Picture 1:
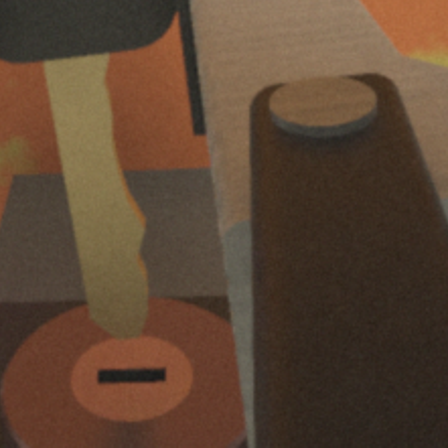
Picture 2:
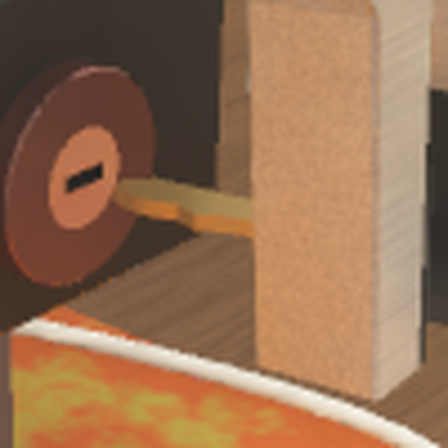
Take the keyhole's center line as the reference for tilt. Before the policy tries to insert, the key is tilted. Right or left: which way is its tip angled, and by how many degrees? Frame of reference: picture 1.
Right, 5 degrees
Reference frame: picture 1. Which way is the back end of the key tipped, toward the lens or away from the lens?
Toward the lens
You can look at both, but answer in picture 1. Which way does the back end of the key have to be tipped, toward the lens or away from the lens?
Away from the lens
